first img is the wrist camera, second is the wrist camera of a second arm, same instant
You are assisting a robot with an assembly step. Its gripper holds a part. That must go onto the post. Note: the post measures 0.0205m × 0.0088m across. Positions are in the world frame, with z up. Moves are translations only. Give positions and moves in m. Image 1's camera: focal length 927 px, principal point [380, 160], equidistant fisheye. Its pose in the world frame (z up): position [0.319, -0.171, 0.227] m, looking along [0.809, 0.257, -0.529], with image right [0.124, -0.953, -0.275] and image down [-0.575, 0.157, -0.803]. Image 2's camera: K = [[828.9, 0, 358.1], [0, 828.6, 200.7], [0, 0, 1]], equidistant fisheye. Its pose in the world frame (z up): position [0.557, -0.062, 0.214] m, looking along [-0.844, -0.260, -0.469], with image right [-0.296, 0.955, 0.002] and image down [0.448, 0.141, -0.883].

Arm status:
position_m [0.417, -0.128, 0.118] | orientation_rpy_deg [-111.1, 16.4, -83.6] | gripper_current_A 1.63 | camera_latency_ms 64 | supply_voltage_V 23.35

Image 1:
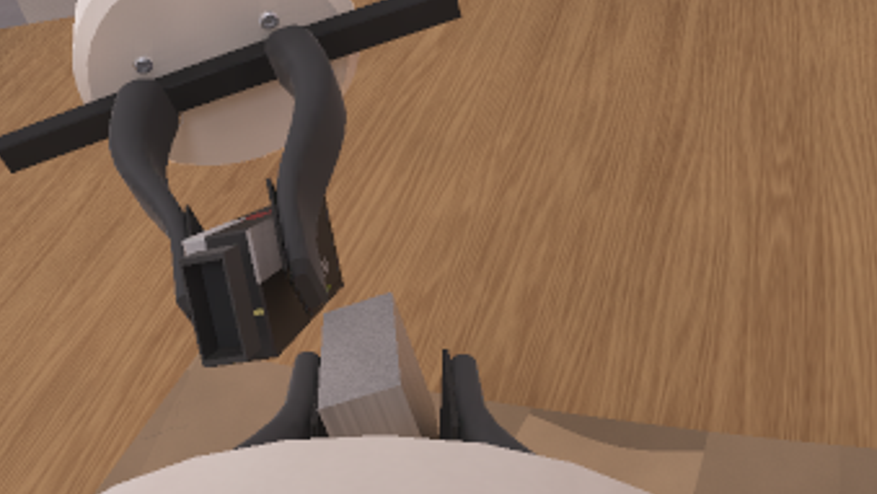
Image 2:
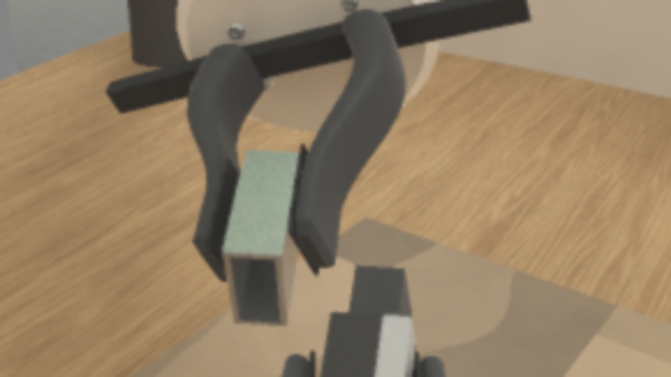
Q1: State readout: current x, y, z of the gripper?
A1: [0.417, -0.128, 0.118]
